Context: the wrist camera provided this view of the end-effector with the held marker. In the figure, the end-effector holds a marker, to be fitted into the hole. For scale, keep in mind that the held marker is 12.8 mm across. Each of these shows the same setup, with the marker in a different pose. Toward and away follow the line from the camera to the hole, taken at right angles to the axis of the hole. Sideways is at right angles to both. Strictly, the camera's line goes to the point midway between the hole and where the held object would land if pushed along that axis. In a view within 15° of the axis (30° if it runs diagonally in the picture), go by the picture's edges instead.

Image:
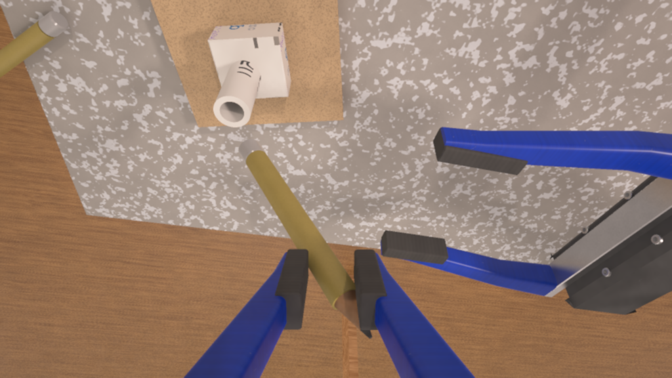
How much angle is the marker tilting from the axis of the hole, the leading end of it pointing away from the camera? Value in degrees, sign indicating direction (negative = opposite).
12.9

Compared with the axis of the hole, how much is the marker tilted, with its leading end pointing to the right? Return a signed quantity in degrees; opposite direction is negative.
-26.4

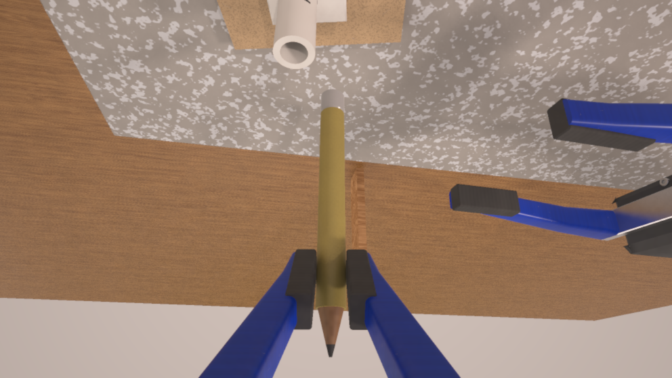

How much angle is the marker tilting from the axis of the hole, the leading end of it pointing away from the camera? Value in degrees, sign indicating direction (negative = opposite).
0.0

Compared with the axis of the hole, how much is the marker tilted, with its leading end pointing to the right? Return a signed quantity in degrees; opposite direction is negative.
0.0

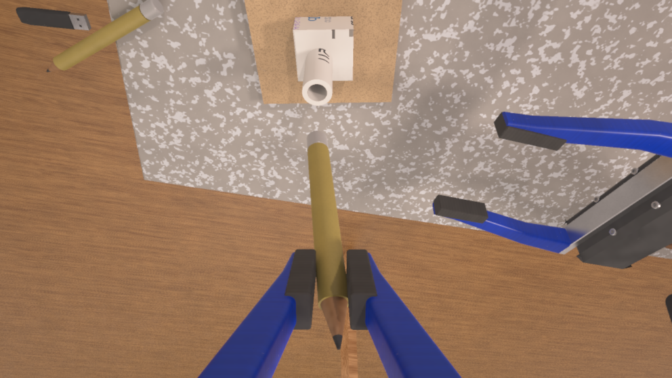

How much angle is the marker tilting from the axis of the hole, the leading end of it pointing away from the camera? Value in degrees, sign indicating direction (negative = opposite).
5.2

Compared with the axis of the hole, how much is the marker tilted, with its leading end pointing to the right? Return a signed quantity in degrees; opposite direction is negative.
-5.2

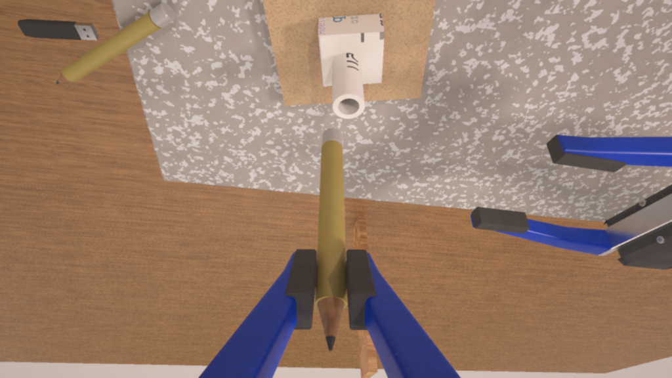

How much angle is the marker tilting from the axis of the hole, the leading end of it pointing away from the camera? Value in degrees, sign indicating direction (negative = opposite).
10.3

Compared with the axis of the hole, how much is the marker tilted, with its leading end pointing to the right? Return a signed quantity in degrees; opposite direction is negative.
0.6

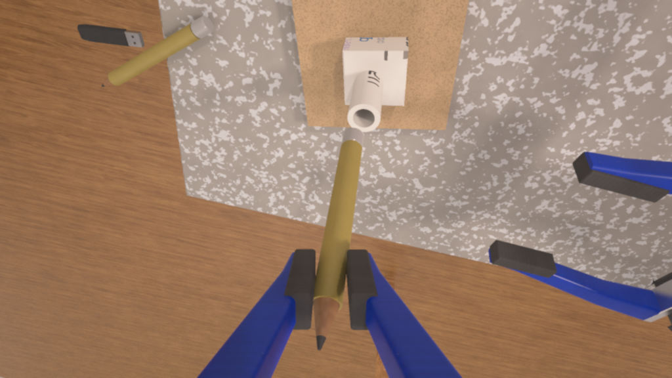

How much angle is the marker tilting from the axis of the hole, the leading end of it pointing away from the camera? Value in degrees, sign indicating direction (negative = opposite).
0.5

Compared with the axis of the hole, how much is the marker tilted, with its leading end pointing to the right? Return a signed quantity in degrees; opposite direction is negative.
-0.2

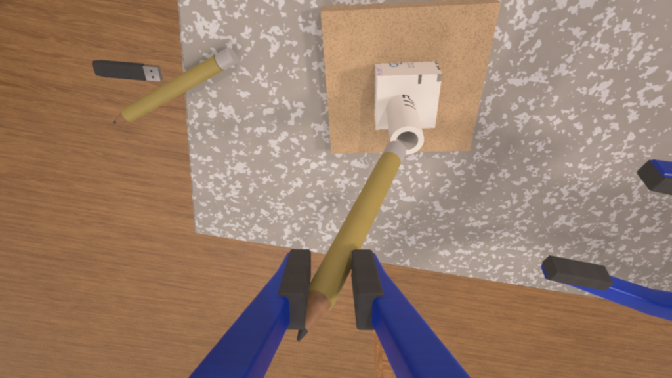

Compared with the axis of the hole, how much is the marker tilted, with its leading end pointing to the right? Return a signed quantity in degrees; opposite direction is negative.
19.6

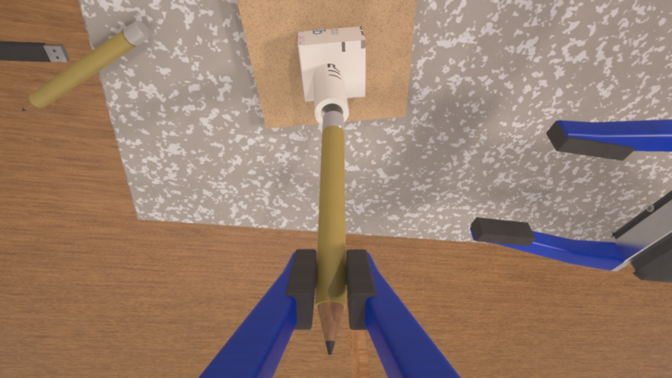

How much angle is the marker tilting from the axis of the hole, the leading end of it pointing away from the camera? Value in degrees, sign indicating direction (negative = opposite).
-6.1

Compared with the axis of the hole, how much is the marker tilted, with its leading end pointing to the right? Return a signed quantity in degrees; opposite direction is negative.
4.6

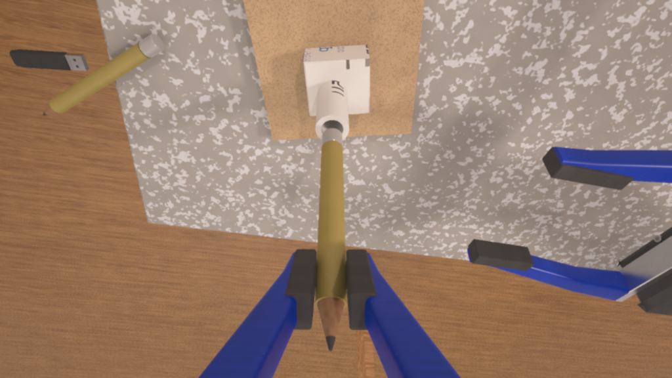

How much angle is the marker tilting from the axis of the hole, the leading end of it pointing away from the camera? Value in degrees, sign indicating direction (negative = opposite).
0.0

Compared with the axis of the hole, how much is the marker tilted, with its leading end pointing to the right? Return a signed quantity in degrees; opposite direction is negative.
0.0
